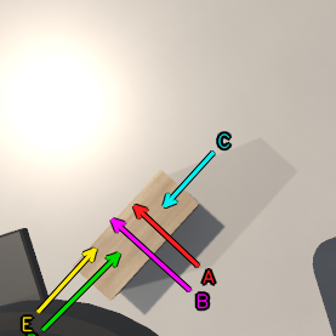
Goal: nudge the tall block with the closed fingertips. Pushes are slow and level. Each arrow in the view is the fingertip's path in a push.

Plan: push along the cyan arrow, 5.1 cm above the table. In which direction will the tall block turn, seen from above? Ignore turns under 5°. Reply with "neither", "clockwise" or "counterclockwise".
neither
